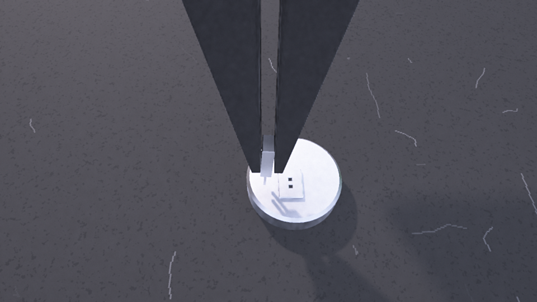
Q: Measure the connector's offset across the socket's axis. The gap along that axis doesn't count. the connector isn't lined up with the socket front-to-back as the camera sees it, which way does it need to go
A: back, away from the camera
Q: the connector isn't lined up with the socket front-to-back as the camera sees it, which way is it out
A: forward, toward the camera
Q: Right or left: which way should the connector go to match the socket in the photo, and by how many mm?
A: Right, 11.3 mm
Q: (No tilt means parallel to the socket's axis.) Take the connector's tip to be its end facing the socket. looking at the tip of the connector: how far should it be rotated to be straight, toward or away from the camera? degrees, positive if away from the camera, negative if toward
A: +4.0°
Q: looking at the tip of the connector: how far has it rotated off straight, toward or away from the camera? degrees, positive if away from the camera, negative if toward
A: -4.0°
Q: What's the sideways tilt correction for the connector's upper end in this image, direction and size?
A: Left, 2.9°
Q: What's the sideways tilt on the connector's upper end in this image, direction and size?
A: Right, 2.9°
